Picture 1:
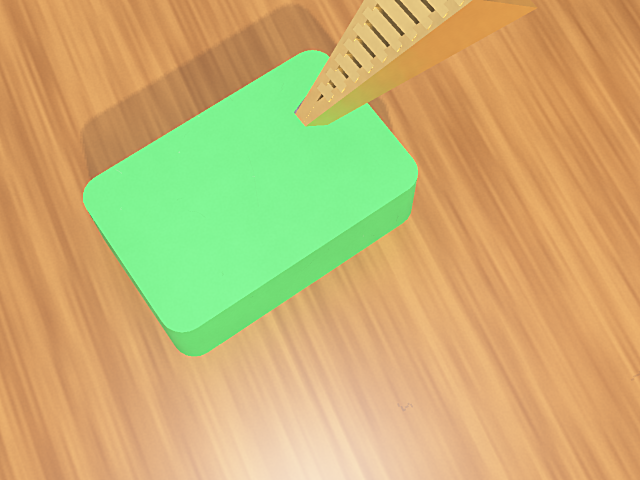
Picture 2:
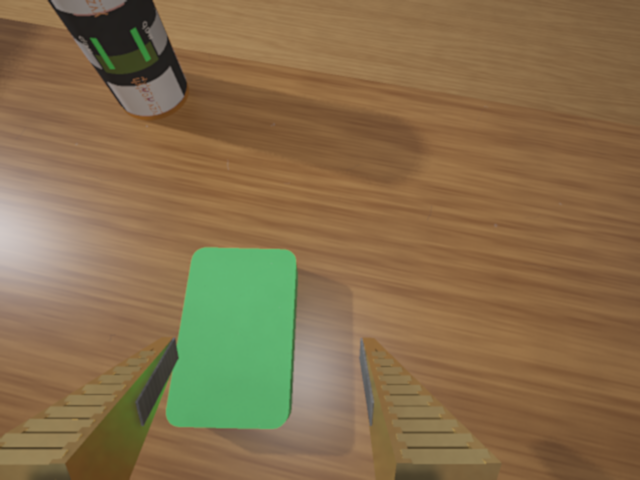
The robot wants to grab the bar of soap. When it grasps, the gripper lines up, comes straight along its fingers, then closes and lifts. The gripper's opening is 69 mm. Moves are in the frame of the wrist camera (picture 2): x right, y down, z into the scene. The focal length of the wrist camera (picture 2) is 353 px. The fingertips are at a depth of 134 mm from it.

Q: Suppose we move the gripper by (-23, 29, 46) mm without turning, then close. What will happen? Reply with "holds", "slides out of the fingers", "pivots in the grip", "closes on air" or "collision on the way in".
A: holds
